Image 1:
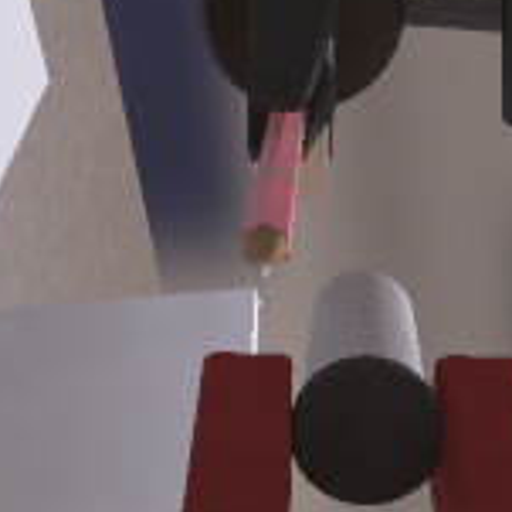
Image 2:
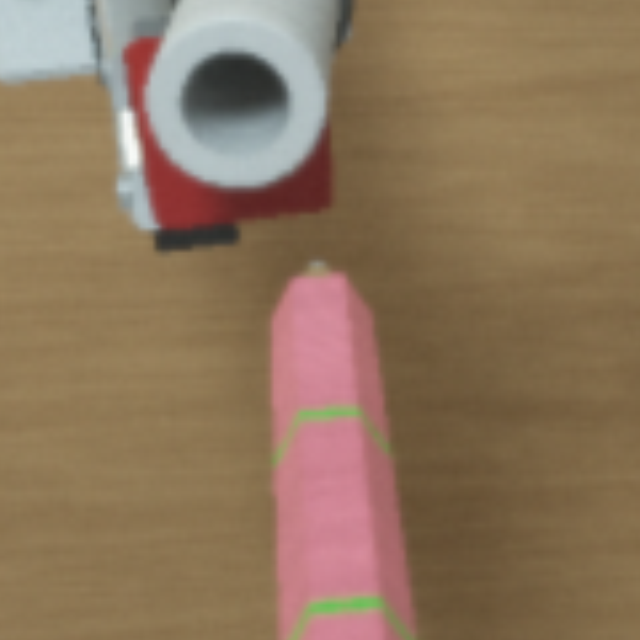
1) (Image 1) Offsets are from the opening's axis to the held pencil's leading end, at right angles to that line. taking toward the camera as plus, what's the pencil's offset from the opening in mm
+5.2 mm
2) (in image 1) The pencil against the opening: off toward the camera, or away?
toward the camera
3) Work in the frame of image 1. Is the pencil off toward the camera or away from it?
toward
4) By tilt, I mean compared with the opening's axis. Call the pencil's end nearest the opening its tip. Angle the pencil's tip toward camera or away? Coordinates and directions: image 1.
toward
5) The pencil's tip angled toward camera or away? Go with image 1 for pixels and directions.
away
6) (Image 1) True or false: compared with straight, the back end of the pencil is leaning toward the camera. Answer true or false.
true
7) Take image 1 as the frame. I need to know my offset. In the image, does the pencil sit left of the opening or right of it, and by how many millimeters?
Left of it, 15.8 mm
